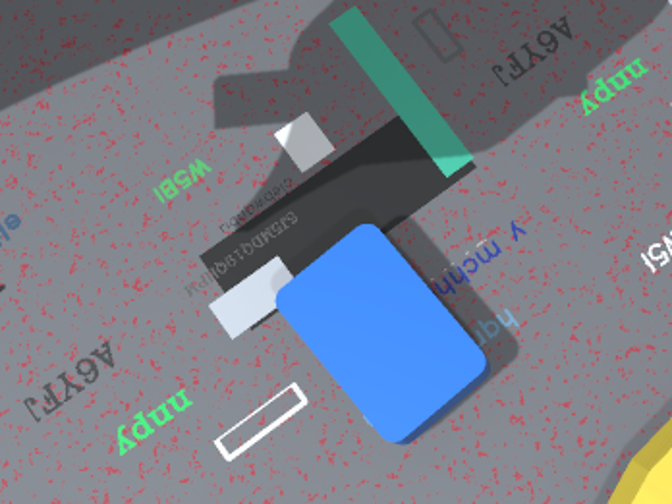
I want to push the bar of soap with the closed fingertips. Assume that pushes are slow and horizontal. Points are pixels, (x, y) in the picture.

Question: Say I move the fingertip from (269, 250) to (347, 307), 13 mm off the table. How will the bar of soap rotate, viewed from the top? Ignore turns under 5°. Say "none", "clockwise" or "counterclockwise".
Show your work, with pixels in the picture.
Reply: In the picture, it goes mostly right.
The center of mass is at (385, 334).
The push's line passes through the center of mass.
Pushing right, through the center of mass, slides it with almost no turn.
Answer: none
